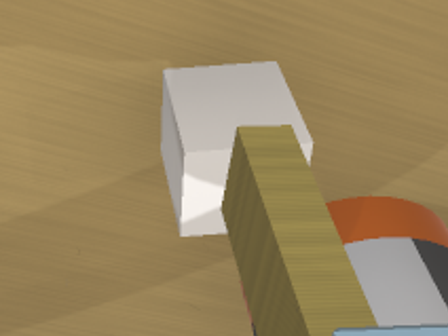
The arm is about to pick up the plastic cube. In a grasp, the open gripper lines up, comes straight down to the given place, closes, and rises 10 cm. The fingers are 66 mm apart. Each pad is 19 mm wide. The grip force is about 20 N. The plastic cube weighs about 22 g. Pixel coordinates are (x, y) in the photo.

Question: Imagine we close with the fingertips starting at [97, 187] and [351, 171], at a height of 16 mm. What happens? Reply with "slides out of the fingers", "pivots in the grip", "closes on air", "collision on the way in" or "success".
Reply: success
